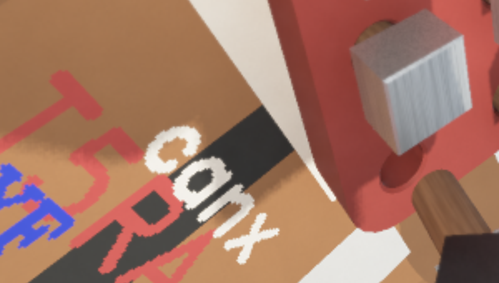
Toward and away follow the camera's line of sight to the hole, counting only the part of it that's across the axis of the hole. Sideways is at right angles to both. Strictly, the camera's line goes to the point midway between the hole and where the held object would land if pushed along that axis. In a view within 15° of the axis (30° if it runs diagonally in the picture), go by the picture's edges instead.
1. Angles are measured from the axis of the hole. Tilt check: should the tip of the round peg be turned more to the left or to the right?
left

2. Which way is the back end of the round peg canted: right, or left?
It's canted left.

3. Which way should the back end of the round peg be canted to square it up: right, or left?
It should be canted right.

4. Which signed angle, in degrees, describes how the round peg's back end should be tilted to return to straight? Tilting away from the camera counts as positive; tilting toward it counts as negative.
+7.0°

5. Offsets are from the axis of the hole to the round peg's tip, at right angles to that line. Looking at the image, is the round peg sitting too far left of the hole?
No

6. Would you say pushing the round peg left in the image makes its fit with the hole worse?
No

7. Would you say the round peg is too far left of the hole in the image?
No
